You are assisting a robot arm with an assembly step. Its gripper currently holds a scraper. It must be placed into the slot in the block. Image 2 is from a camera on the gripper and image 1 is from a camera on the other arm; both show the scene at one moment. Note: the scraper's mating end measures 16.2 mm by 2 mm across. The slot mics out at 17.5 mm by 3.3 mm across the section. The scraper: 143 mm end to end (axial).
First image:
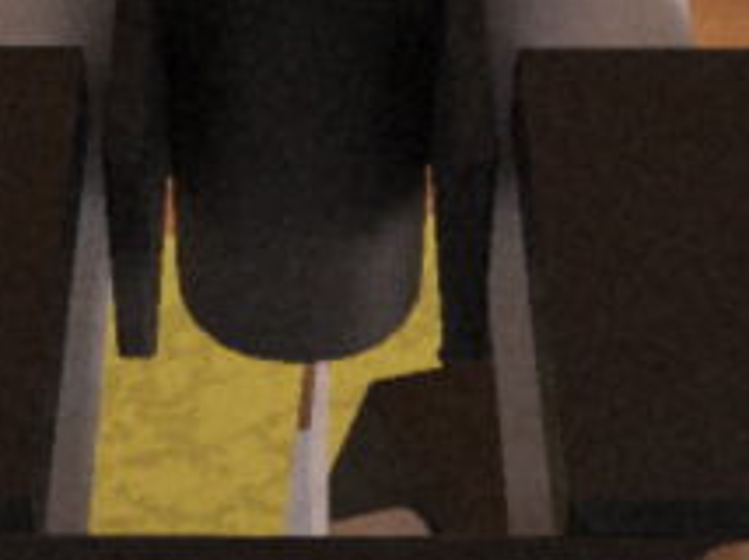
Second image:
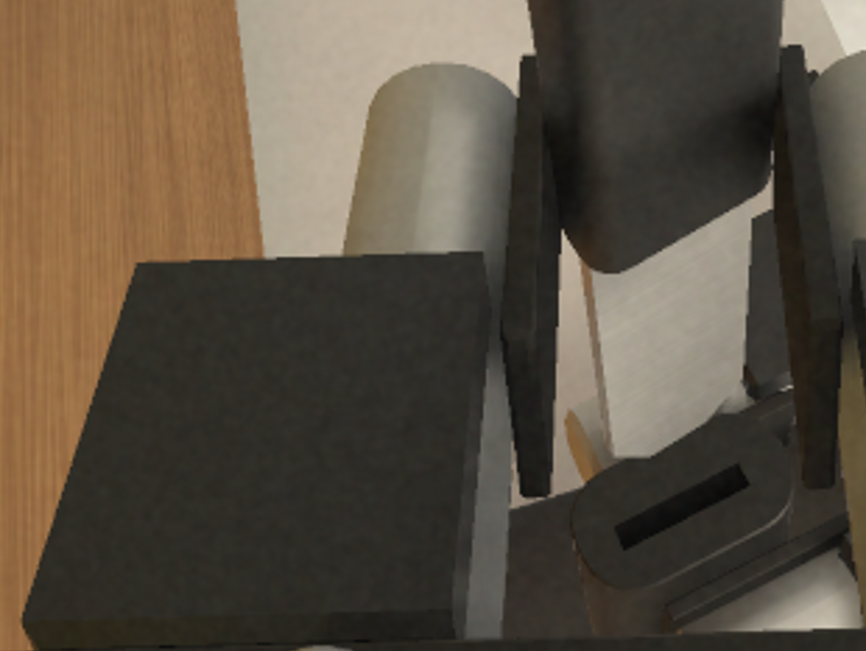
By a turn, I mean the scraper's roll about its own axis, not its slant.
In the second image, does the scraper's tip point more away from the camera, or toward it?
Away

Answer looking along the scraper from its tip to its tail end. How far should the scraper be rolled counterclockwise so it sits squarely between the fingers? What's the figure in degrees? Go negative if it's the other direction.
31
